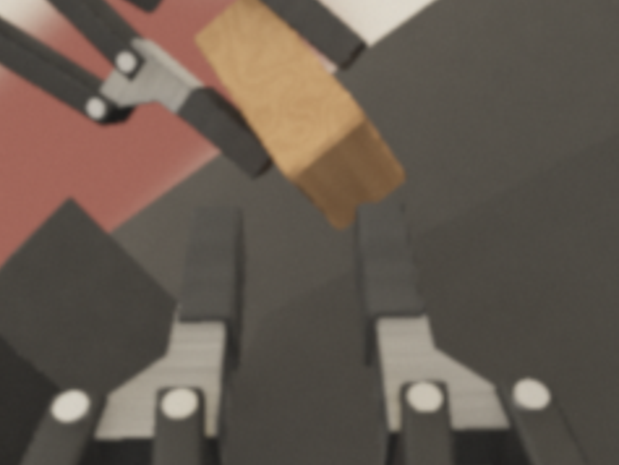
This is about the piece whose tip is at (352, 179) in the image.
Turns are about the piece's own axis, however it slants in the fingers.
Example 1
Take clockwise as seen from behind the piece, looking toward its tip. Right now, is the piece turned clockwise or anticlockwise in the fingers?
anticlockwise

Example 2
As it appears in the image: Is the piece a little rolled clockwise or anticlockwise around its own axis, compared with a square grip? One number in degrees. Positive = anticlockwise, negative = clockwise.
-15
